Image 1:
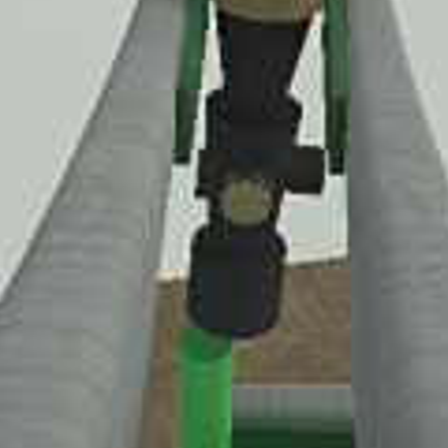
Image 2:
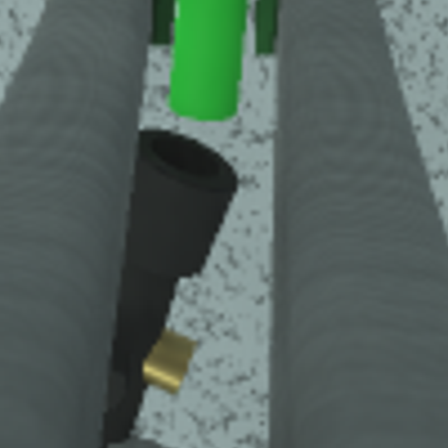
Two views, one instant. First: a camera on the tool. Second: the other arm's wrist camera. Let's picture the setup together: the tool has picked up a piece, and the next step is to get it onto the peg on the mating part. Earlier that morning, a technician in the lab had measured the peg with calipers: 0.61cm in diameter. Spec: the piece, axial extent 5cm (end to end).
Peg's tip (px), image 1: [205, 338]
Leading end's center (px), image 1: [232, 312]
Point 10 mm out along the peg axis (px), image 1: [206, 277]
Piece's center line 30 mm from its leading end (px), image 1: [258, 62]
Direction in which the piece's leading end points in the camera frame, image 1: [-0.08, 0.95, 0.30]
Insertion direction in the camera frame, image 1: [-0.01, 0.83, 0.56]
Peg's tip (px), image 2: [203, 107]
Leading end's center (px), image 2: [185, 157]
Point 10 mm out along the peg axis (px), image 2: [193, 214]
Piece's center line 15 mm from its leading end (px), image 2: [122, 308]
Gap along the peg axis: 3.6 mm
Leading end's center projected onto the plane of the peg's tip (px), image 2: [189, 118]
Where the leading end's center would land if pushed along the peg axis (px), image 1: [231, 334]

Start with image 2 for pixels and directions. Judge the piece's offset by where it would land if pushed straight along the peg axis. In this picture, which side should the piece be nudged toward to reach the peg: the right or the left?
It should be nudged toward the right.

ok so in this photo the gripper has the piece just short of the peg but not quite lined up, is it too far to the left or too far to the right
too far to the left

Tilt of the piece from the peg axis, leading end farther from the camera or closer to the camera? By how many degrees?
Farther, 1.4 deg

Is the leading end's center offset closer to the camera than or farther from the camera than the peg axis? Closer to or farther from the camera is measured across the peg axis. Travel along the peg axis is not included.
Closer
